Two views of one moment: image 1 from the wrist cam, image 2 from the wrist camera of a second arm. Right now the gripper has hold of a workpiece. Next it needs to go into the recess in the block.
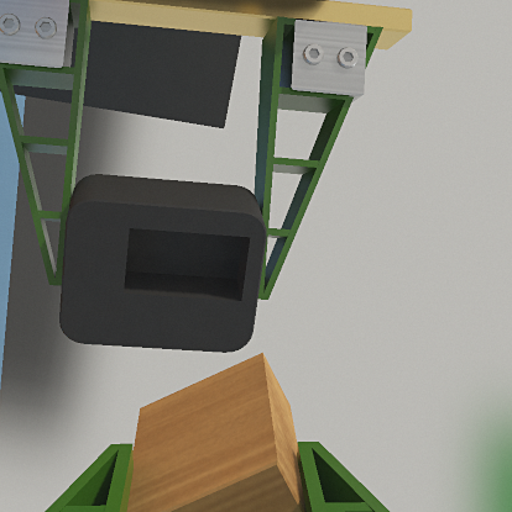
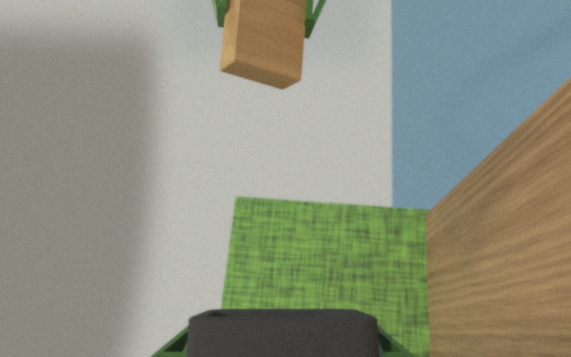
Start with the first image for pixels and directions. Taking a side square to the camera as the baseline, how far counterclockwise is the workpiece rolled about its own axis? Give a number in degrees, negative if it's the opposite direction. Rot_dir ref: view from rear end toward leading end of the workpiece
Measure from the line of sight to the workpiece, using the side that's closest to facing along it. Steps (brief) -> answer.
Across its leading end, its midline runs from (154, 433) to (276, 378)
Square to the camera, that would run from (147, 406) to (283, 405)
So it's rolled about 25° counterclockwise
Answer: 25

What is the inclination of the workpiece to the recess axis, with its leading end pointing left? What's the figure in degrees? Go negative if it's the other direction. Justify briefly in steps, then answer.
Leading end at (215, 405)
20 mm back along its center line: (216, 485)
If it were straight, that would be at (226, 499)
The difference has a component of 8.9 px left
At about 7.98 px/mm, that's 8.9 / 7.98 = 1.1 mm
Its rear end leans asin(1.1 / 20) = 3° that way, so its leading end points right
Answer: -3

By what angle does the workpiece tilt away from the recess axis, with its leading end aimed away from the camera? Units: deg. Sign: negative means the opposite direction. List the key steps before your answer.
If it were straight, the workpiece would be seen about 35° from end-on
It's seen about 29° from end-on
Its rear end leans 35 - 29 = 6° closer to the camera, so its leading end points farther from the camera
Answer: 6

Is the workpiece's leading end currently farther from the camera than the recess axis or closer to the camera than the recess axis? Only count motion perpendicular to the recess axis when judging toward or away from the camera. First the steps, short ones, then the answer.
The first image: leading end at (215, 405), recess at (186, 265)
The second image: leading end at (260, 76), recess at (263, 314)
Let g be the gap along the axis, d the offset away from the first image's camera, and s the offset to the right in the first image
s ≈ 2.4 mm
In the first image it looks 20.9 mm out along the axis: 0.43 g + 0.9 d - 0.01 s = 20.9
In the second image it looks 60.8 mm out along the axis: 1.0 g + 0.07 d - 0.01 s = 60.8
Solving: g = 61.2 mm, d = -6.0 mm
Answer: closer

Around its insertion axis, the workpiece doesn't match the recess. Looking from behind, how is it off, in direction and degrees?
Counter-clockwise by 32°

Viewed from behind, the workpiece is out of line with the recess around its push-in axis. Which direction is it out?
Counterclockwise

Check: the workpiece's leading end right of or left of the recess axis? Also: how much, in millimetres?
right, 2.4 mm

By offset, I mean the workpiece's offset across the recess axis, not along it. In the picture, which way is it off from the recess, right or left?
right
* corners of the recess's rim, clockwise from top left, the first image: (129, 228), (250, 237), (241, 301), (123, 293)
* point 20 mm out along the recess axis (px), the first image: (190, 310)
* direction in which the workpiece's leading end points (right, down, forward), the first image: [-0.01, -0.20, 0.98]
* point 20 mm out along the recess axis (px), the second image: (264, 233)
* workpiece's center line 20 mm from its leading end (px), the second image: (266, 7)
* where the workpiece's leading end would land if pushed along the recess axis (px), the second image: (257, 316)
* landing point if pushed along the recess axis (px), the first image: (194, 237)

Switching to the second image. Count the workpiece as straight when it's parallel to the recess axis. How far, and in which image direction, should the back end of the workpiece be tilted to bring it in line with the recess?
4° to the left
